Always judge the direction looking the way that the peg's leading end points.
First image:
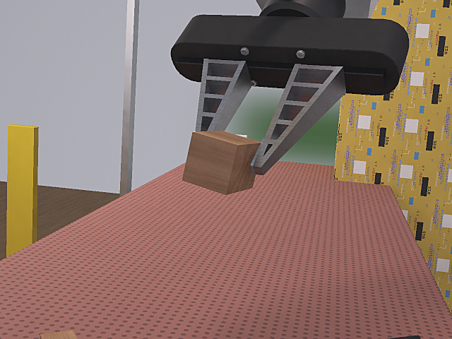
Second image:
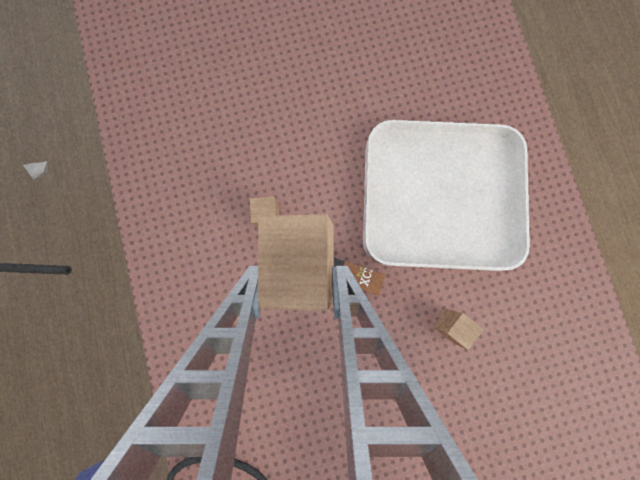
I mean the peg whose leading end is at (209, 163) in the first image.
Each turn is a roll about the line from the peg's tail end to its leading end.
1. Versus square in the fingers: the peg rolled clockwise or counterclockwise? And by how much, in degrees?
Counterclockwise, 9 deg
